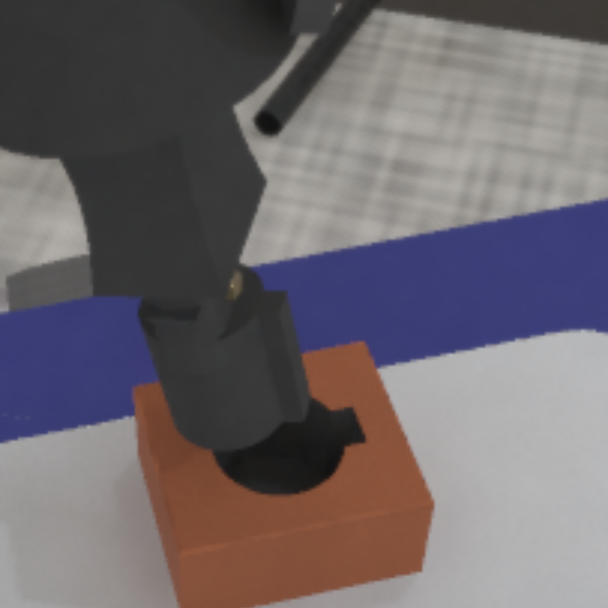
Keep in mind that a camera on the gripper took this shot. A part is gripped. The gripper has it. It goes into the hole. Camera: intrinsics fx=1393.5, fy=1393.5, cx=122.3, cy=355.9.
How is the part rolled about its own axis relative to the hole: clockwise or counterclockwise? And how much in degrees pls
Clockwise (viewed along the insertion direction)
28° clockwise
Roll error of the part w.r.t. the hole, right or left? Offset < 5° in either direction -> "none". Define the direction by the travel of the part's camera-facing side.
left
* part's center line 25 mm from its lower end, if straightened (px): (232, 258)
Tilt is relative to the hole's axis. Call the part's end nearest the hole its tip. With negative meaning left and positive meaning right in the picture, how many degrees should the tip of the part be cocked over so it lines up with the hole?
-12°
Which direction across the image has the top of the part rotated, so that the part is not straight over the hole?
Left
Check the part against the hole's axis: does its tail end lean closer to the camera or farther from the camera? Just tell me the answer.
farther
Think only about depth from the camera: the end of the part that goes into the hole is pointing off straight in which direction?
Toward the camera
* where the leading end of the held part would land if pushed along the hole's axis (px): (231, 437)
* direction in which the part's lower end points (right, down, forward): [0.25, 0.71, 0.66]
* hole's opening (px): (277, 440)
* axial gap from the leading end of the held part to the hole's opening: 0.56 cm
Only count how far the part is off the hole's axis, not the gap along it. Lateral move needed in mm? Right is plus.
5.5 mm
